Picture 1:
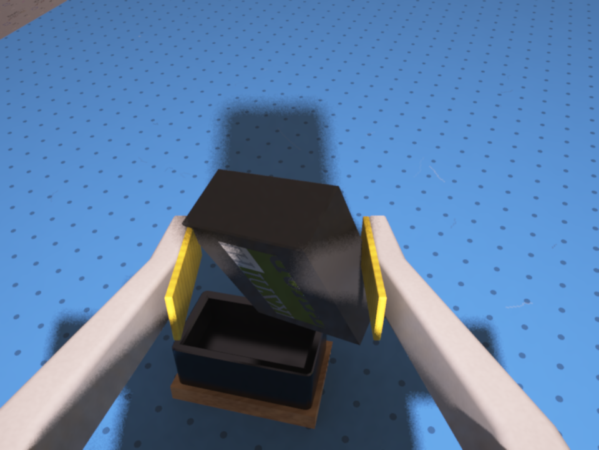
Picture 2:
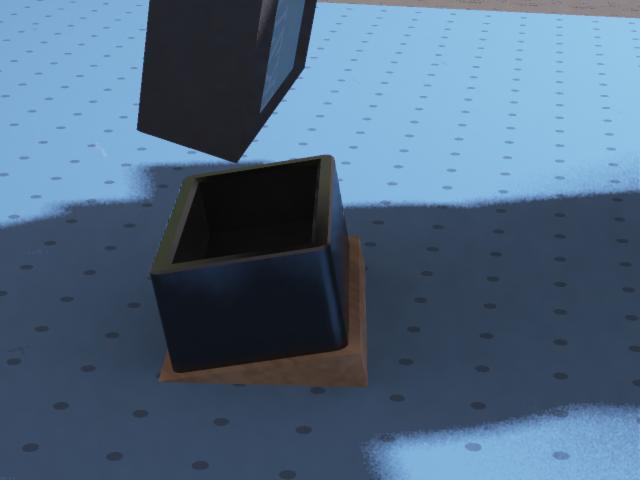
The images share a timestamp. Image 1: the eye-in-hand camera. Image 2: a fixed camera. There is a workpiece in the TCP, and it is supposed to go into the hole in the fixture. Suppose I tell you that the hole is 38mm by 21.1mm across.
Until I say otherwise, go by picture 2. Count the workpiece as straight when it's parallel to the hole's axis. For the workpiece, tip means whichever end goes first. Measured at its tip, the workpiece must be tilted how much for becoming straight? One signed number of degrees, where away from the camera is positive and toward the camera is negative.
-19.1°
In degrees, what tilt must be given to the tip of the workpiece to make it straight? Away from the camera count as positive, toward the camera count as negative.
-19.1°
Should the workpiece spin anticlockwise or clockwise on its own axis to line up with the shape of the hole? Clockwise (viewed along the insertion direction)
anticlockwise
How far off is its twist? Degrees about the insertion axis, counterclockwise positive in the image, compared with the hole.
-16.6
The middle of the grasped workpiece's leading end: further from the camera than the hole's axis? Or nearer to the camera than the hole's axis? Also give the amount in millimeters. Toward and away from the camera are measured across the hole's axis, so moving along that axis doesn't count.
further, 20.6 mm
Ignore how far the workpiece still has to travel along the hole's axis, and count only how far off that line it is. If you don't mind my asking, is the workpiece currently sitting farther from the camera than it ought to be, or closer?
farther
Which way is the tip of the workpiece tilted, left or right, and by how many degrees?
Left, 16.8 degrees
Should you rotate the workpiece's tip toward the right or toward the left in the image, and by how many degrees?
Toward the right, 16.8°
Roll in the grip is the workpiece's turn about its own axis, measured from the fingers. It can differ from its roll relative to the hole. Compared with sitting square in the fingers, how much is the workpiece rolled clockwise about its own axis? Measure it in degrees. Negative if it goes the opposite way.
27.3
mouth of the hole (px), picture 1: (252, 328)
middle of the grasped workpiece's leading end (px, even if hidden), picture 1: (319, 302)
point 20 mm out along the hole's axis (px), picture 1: (248, 280)
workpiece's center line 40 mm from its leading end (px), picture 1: (266, 221)
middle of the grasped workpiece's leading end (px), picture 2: (224, 99)
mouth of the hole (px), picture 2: (249, 207)
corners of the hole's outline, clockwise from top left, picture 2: (197, 178), (316, 160), (310, 241), (169, 262)
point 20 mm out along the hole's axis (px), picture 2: (224, 87)
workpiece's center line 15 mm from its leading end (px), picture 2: (235, 22)
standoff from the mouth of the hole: 12.8 mm
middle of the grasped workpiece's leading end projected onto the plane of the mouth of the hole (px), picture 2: (239, 169)
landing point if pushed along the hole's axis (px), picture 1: (318, 332)
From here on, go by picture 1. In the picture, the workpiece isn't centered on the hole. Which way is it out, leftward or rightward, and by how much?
Rightward, 20.5 mm
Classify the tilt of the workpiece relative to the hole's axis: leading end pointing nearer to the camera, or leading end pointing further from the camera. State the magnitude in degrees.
further, 15.2°
